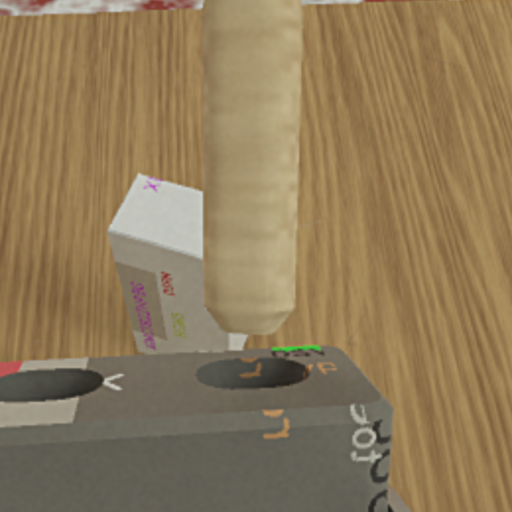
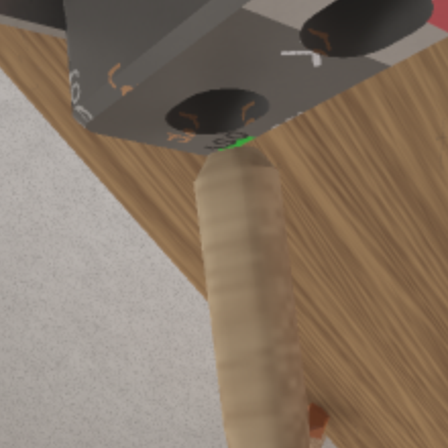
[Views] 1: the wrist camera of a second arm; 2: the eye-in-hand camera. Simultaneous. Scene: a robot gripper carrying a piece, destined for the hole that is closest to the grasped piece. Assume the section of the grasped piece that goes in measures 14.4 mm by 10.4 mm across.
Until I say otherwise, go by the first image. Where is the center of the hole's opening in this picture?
(252, 372)

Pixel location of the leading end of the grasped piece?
(248, 330)

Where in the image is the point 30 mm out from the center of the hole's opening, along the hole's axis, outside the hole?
(250, 176)

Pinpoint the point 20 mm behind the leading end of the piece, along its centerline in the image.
(250, 200)

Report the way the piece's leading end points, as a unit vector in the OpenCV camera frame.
[0.00, 0.96, 0.28]

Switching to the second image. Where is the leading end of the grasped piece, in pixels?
(233, 153)

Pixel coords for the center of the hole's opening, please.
(217, 113)

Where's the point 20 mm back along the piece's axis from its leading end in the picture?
(248, 275)

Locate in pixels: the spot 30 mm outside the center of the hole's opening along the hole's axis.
(234, 297)

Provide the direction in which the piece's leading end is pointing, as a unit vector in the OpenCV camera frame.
[-0.12, -0.99, -0.01]

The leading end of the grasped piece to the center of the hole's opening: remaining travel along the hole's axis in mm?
6.3 mm

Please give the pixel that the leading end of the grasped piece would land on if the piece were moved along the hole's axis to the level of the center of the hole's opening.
(230, 115)

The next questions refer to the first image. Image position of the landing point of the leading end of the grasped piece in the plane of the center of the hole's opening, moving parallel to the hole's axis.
(249, 367)

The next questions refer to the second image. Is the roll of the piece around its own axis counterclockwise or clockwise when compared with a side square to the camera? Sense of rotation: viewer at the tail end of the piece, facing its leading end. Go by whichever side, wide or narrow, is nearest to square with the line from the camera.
Counterclockwise

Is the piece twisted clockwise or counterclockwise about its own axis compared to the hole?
Clockwise

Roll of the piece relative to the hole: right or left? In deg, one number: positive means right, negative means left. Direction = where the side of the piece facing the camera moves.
21

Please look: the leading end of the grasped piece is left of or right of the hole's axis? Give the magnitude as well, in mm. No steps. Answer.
2.0 mm right

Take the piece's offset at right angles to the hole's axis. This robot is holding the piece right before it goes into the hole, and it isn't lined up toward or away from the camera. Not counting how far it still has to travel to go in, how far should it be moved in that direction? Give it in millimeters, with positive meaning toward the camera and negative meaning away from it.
+1.4 mm

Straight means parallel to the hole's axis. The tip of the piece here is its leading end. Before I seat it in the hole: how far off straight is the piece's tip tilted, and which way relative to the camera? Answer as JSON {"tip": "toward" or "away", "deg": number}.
{"tip": "toward", "deg": 3}

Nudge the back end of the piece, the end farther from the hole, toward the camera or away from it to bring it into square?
Toward the camera

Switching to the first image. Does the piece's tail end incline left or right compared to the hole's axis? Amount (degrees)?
1° right

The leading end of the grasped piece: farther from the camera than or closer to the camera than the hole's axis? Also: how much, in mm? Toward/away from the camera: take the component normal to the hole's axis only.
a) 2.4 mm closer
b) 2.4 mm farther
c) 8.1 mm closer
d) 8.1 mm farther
b

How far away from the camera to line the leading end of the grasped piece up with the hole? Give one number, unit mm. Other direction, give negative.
-2.4
